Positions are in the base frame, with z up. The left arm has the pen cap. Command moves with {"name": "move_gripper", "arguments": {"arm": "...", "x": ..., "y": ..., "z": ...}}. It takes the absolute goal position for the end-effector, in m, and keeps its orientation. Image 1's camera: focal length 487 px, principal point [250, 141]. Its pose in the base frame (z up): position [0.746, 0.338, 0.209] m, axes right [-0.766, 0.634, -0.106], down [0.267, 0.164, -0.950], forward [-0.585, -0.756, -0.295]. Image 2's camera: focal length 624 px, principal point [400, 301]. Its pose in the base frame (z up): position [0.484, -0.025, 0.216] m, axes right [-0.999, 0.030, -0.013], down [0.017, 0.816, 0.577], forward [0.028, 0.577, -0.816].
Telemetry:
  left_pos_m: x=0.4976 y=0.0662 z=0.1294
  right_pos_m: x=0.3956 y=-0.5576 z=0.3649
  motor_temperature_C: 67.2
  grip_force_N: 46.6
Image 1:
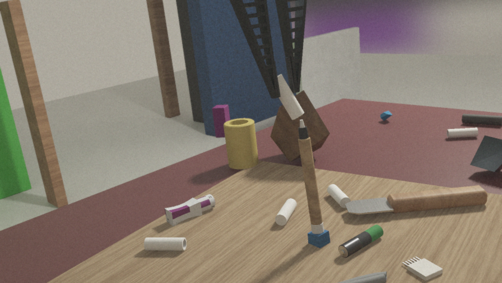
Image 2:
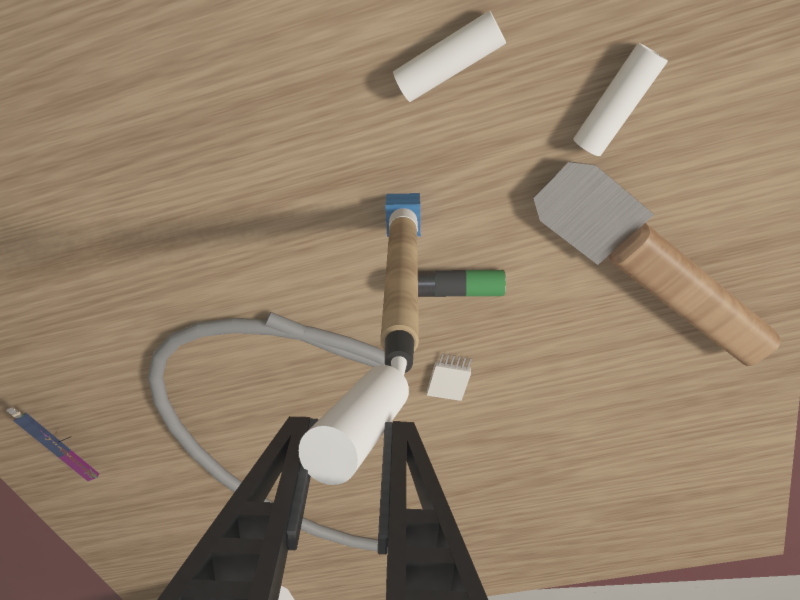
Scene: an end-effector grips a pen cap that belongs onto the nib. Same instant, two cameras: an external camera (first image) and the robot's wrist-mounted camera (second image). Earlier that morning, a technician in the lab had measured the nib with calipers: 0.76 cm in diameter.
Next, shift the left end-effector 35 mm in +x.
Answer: {"name": "move_gripper", "arguments": {"arm": "left", "x": 0.5326, "y": 0.0662, "z": 0.1294}}
